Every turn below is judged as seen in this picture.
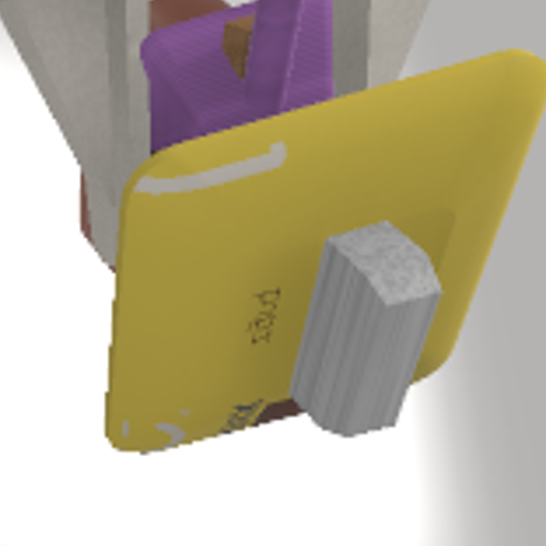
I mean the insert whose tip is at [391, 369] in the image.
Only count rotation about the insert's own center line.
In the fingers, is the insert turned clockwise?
no
